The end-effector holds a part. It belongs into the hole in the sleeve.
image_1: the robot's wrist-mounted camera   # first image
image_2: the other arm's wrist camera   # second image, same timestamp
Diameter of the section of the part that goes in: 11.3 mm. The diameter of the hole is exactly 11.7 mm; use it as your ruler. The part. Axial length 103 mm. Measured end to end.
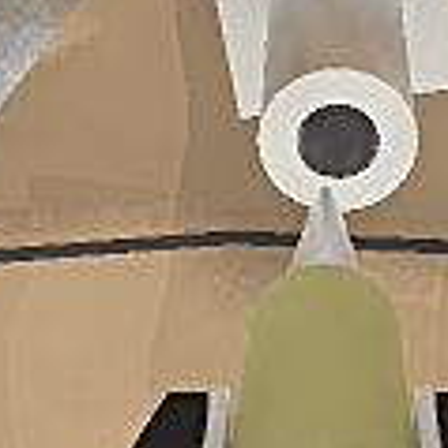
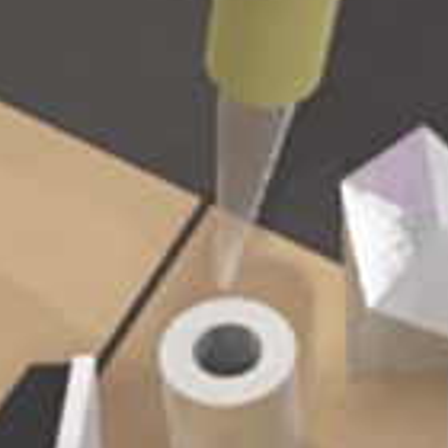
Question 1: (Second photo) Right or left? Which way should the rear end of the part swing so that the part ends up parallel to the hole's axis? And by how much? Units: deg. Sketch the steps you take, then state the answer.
Leading end at [222, 284]
50 mm back along its center line: [264, 60]
If it were straight, that would be at [199, 35]
The difference has a component of 61.6 px right
At about 7.5 px/mm, that's 61.6 / 7.5 = 8.2 mm
Its rear end leans asin(8.2 / 50) = 9° that way, so its leading end points left
Final answer: Left, 9 degrees
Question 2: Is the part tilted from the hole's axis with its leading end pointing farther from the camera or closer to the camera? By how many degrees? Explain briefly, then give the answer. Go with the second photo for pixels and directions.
Leading end at [222, 284]
50 mm back along its center line: [264, 60]
If it were straight, that would be at [199, 35]
The difference has a component of 25.3 px closer to the camera
At about 4.78 px/mm, that's 25.3 / 4.78 = 5.3 mm
Its rear end leans asin(5.3 / 50) = 6° that way, so its leading end points farther from the camera
Final answer: Farther, 6 degrees
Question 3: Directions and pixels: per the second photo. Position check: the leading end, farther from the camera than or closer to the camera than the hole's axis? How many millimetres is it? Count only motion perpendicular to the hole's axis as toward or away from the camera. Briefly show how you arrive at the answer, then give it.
The second photo: leading end at [222, 284], hole at [227, 350]
The first photo: leading end at [325, 194], hole at [337, 141]
Let g be the gap along the axis, d the offset away from the second photo's camera, and s the offset to the right in the second photo
s ≈ 0.2 mm
In the second photo it looks 10.4 mm out along the axis: 0.64 g + 0.77 d = 10.4
In the first photo it looks -1.7 mm across the axis (right is positive): -0.84 d - 0.55 s = -1.7
Solving: g = 14.0 mm, d = 1.9 mm
Final answer: Farther, 1.9 mm
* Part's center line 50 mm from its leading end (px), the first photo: [324, 337]
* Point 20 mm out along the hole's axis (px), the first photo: [339, 210]
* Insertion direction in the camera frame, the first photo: [0.00, -0.50, 0.87]
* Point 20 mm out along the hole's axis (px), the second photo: [220, 267]
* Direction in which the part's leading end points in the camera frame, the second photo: [-0.14, 0.63, 0.77]
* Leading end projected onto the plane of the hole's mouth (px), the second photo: [227, 340]
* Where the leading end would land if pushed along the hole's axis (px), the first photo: [325, 148]
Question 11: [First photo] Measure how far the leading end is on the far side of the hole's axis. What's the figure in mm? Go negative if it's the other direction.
1.0
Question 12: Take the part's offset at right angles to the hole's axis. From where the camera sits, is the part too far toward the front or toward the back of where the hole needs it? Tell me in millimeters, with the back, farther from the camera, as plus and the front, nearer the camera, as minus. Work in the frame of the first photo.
+1.0 mm
